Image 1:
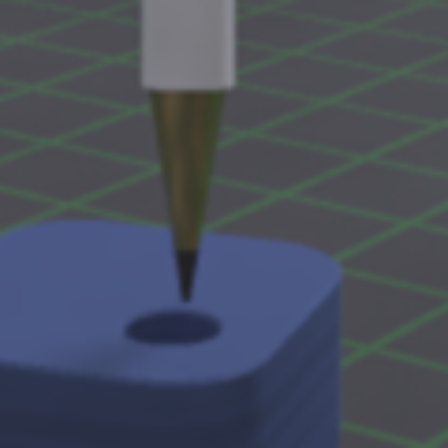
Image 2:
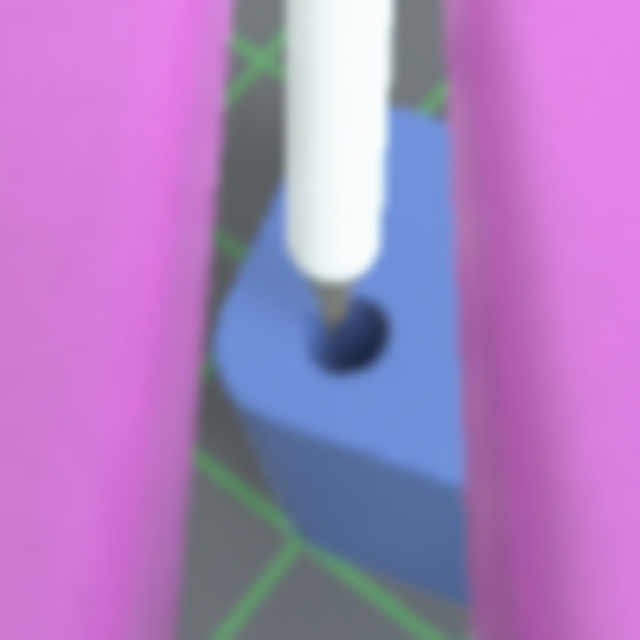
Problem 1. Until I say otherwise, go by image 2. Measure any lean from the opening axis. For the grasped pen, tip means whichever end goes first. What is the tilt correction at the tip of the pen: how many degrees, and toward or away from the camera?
4° toward the camera

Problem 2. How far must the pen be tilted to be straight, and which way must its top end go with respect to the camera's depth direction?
4 degrees, top end away from the camera

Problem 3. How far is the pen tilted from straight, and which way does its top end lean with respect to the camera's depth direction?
4 degrees, top end toward the camera

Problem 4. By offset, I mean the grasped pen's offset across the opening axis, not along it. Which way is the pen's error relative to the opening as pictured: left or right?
Left

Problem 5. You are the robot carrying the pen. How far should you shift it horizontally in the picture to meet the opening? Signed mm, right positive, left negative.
+1.3 mm

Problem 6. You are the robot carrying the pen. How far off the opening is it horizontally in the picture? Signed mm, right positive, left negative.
-1.3 mm

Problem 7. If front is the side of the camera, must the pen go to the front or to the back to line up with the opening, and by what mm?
To the back, 0.8 mm.

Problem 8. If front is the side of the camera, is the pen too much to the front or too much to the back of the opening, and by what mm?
Too much to the front, 0.8 mm.

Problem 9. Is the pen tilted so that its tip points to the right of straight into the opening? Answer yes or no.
no
